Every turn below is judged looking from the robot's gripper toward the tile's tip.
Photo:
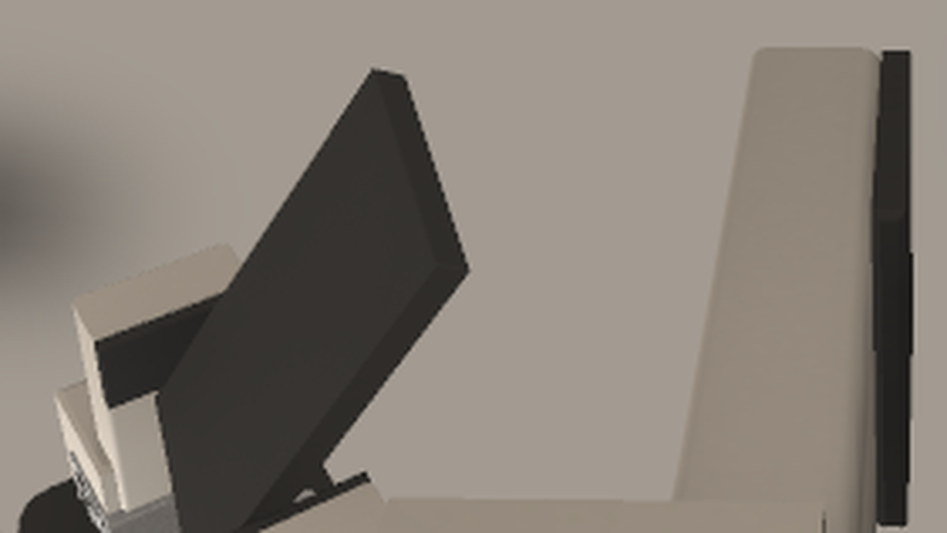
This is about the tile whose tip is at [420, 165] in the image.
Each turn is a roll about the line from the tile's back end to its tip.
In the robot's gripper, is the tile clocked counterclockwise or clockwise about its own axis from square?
Counterclockwise
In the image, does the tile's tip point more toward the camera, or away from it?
Toward
